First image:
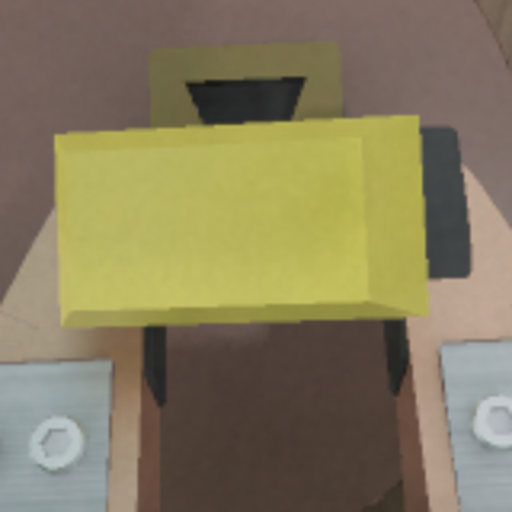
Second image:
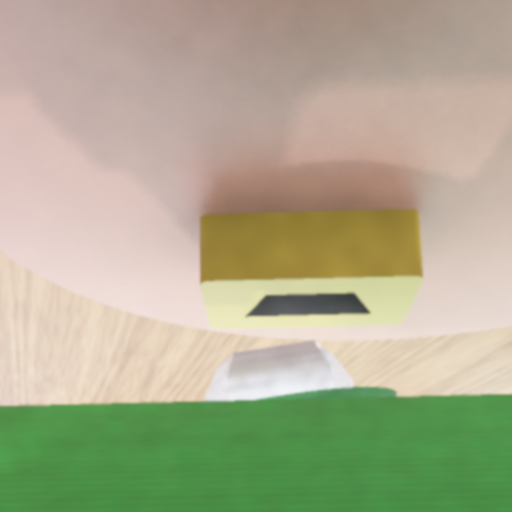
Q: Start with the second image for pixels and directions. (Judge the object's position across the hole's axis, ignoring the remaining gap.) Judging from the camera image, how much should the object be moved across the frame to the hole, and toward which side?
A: 4.6 mm toward the right
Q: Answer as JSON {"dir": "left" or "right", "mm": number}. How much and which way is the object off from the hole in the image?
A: {"dir": "left", "mm": 4.6}
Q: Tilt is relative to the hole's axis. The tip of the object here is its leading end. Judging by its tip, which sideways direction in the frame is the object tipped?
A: Left
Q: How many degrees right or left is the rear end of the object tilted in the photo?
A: 8° right.
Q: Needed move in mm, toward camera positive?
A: -16.6 mm
